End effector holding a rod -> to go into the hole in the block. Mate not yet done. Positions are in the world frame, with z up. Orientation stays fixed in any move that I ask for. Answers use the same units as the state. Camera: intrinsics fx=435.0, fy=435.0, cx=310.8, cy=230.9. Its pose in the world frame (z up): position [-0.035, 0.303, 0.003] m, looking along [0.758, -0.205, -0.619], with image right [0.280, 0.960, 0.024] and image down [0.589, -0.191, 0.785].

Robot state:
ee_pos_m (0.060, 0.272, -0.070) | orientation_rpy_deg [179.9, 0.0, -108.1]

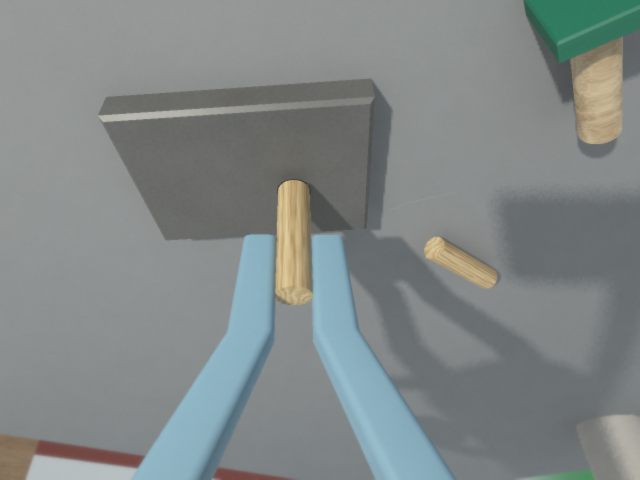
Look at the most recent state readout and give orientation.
[179.9, 0.0, -108.1]
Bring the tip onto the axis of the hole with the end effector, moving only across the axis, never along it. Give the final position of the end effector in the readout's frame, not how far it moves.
(0.063, 0.271, -0.070)
